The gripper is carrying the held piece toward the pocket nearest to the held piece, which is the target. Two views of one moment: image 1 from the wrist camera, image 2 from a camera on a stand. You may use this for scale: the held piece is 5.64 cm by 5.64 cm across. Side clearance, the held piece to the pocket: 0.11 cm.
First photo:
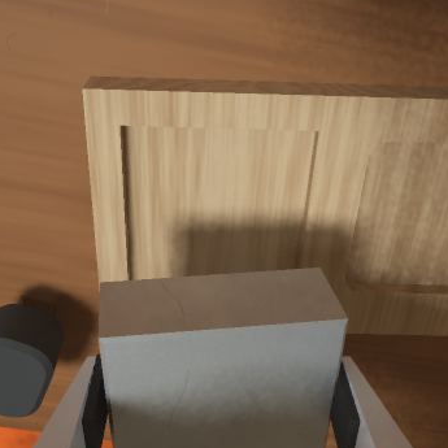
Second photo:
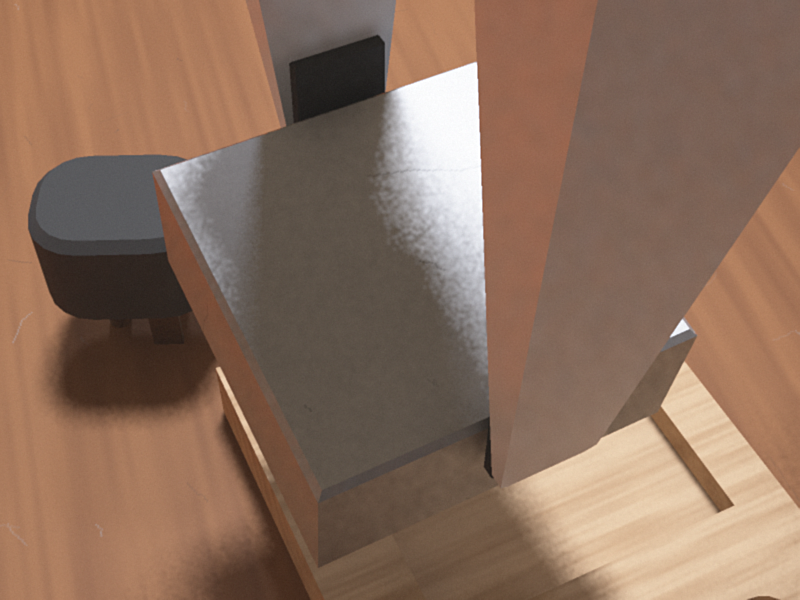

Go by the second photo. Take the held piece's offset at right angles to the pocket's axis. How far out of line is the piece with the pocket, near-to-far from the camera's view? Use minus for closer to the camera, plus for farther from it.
-10.9 mm

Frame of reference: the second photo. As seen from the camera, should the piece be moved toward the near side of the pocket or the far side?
far

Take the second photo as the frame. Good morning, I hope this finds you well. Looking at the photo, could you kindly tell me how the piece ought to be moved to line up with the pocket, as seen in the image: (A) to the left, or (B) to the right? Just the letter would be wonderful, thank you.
B

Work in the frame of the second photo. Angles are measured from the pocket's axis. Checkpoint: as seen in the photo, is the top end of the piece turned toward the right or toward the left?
right

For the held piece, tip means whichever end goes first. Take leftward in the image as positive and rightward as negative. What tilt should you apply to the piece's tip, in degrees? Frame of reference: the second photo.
-3°

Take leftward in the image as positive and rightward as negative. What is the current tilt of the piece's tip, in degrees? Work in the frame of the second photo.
3°

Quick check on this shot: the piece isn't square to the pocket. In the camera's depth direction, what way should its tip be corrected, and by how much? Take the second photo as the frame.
Toward the camera, 6°

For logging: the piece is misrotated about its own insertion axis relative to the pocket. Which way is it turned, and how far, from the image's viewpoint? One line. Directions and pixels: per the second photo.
counterclockwise 2 degrees

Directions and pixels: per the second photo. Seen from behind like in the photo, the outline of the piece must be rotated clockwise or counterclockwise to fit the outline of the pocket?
clockwise
